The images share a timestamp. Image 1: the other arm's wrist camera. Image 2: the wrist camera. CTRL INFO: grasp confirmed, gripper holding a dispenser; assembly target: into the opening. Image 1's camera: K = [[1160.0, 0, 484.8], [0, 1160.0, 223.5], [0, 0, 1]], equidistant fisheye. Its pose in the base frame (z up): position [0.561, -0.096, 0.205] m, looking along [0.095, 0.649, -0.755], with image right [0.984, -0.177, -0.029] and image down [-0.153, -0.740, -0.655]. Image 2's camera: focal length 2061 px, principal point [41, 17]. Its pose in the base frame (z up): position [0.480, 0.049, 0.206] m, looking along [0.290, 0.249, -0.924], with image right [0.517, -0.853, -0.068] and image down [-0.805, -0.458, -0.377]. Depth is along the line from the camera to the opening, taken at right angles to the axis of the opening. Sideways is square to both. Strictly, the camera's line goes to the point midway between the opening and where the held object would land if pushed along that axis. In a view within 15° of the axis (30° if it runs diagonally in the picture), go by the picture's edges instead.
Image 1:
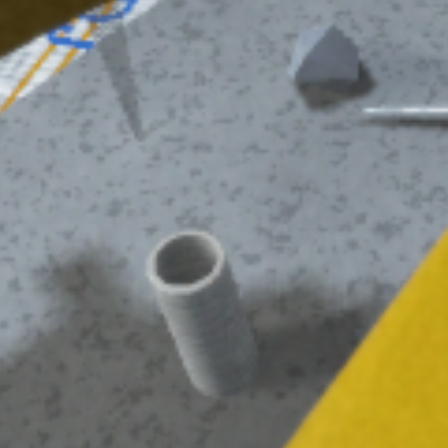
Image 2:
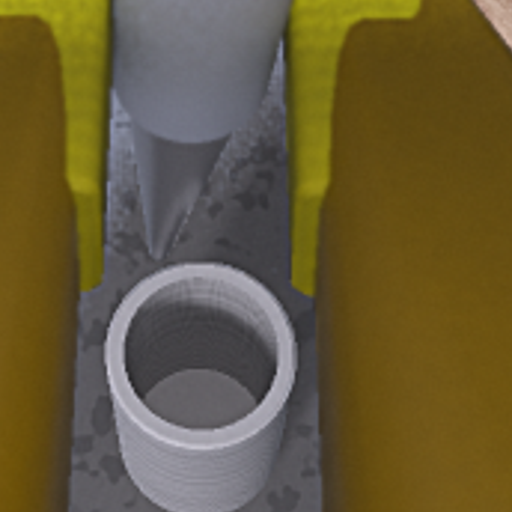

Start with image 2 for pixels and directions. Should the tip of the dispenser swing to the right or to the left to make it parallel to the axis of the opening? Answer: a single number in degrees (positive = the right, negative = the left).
3

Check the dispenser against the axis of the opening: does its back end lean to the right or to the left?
Right

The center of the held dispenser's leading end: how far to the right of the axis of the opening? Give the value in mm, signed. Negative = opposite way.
-3

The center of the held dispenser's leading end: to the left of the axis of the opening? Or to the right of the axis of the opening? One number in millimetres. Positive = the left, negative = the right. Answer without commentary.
3

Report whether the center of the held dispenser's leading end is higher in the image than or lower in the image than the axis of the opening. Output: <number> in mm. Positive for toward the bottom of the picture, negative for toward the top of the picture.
0
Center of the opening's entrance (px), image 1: [185, 260]
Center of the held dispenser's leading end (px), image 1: [140, 139]
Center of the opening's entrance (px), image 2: [200, 352]
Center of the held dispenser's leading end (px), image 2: [159, 250]
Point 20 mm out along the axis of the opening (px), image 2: [201, 299]
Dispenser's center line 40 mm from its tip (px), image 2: [189, 69]
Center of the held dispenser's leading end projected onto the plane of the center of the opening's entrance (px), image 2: [164, 351]
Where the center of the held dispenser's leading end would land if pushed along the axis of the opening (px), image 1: [178, 250]
